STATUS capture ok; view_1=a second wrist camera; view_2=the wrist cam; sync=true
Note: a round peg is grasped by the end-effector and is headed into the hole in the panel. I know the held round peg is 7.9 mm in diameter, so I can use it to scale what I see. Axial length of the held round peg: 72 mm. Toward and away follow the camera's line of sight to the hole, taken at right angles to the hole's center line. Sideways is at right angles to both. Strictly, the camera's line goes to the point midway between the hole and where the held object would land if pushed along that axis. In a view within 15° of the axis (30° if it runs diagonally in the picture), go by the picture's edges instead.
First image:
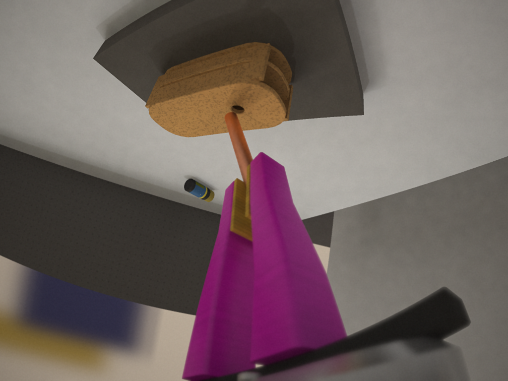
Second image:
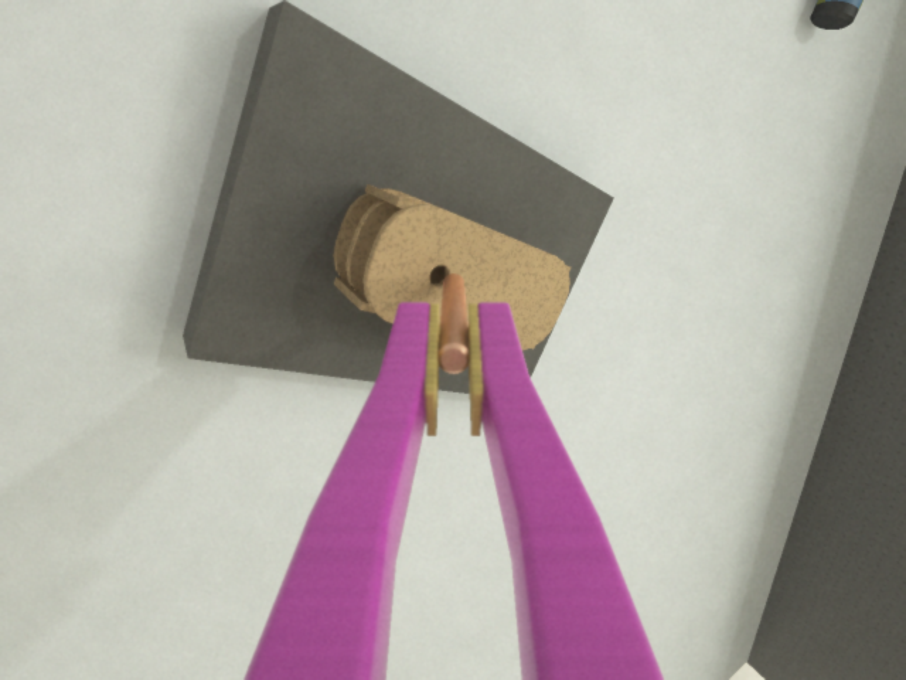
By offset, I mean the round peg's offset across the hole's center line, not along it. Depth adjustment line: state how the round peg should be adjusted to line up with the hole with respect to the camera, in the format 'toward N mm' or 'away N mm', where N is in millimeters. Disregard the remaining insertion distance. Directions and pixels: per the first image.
toward 2.2 mm
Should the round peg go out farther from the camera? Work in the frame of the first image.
No
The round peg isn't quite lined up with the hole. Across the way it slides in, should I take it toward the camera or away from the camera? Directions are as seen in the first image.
toward
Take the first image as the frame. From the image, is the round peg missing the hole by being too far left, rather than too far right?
Yes
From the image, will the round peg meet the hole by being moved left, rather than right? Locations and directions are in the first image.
No
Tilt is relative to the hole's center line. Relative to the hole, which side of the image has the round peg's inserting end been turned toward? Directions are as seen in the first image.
Left
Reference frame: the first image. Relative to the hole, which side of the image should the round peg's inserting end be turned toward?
Right
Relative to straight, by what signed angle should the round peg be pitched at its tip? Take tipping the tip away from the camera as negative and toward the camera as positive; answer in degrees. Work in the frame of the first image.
+25°
